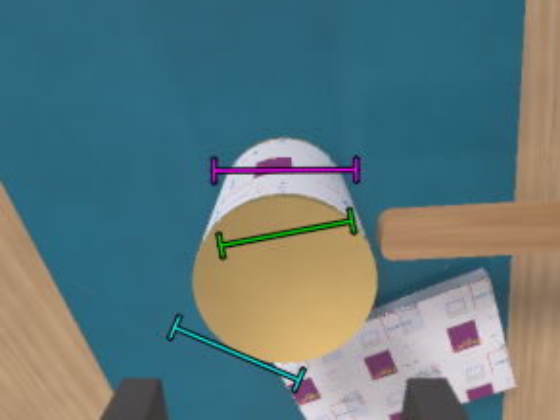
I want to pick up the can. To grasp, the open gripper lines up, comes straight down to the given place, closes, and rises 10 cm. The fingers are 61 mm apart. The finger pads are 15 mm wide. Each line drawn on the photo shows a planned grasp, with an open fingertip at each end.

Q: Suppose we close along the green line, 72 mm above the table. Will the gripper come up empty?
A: Yes
